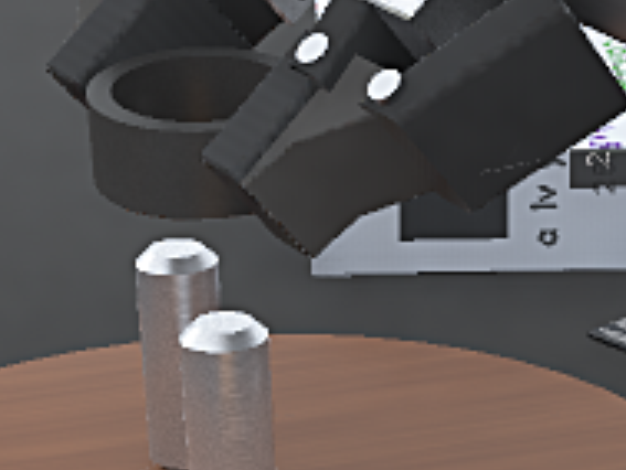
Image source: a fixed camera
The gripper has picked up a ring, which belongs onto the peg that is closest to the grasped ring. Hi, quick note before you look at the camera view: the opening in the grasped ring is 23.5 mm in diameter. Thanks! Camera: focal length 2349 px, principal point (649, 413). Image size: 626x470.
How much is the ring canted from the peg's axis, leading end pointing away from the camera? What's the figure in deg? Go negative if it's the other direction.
+6
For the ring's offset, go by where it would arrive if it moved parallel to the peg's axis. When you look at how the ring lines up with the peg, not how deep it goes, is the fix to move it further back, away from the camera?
No
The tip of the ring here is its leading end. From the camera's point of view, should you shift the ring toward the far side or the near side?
The near side
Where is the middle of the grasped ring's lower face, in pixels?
(206, 174)
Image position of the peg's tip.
(223, 322)
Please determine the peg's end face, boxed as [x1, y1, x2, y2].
[193, 311, 253, 333]
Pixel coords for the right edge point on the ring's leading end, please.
(316, 170)
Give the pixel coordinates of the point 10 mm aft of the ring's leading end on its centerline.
(202, 105)
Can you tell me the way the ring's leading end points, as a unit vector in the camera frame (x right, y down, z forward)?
[-0.04, 0.87, 0.49]
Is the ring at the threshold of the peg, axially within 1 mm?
no
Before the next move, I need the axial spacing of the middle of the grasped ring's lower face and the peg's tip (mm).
20.6 mm
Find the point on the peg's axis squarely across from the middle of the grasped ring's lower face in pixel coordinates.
(214, 179)
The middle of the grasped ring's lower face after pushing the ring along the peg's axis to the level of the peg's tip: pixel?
(214, 316)
